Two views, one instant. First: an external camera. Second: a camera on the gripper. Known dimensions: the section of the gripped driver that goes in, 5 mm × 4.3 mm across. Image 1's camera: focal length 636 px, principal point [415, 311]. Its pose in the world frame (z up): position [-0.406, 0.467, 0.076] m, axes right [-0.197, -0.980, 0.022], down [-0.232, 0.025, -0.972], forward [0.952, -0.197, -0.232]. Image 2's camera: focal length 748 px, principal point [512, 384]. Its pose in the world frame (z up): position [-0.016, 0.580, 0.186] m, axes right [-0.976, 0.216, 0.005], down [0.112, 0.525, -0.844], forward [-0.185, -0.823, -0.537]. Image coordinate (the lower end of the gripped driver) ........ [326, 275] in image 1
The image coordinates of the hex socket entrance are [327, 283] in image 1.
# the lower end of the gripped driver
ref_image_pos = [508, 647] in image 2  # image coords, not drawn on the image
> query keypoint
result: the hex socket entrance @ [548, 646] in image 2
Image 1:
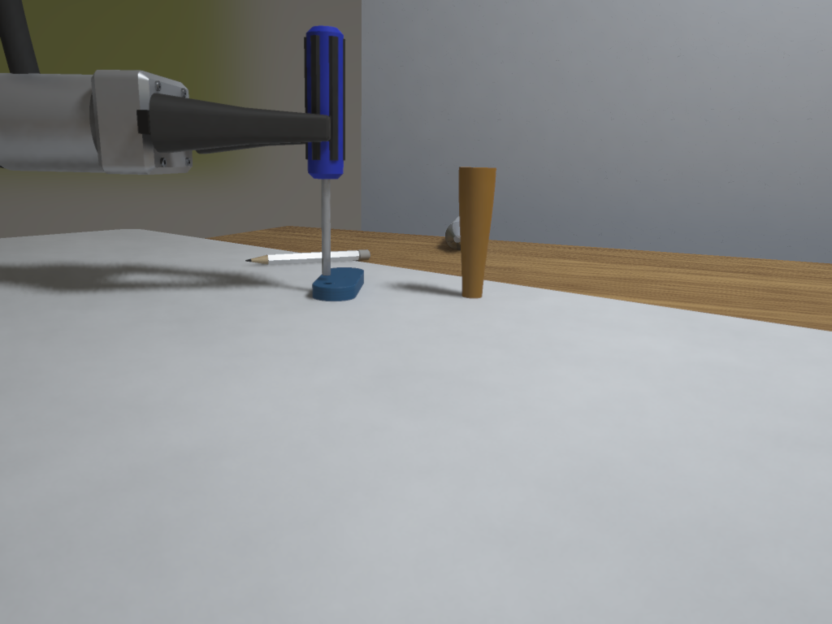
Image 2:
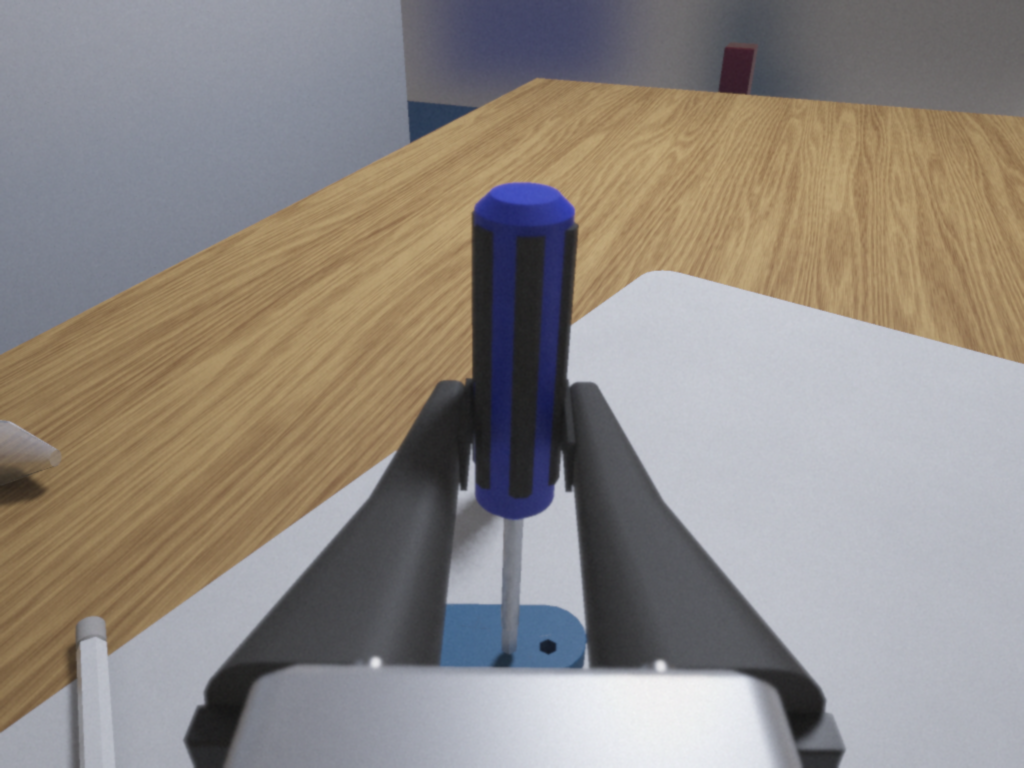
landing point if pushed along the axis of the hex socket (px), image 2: [508, 653]
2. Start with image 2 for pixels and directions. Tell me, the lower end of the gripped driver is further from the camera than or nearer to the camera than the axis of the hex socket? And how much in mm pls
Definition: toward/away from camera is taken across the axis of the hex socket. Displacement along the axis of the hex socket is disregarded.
nearer, 2.8 mm
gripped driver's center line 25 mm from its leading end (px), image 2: [511, 585]
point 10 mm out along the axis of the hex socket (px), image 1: [327, 265]
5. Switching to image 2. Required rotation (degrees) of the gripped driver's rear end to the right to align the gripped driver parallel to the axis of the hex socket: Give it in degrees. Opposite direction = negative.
-1
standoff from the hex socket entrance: 2.5 mm
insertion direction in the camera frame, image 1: [-0.02, 0.97, 0.23]
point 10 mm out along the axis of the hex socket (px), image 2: [549, 623]
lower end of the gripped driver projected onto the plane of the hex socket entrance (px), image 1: [326, 279]
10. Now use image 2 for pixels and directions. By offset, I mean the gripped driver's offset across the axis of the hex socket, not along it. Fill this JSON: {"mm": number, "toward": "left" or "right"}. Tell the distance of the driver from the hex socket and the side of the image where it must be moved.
{"mm": 11.1, "toward": "right"}
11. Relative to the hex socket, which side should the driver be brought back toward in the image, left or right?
Right
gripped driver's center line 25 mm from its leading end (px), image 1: [326, 231]
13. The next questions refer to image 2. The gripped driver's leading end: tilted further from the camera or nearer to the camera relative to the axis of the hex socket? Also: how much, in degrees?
nearer, 1°
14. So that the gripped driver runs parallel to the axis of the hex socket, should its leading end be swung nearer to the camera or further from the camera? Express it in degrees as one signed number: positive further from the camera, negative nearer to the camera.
1
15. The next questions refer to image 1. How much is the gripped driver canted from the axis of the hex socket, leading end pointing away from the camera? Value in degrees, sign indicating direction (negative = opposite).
1
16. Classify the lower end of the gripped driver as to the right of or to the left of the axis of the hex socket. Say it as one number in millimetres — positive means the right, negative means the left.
-0.6
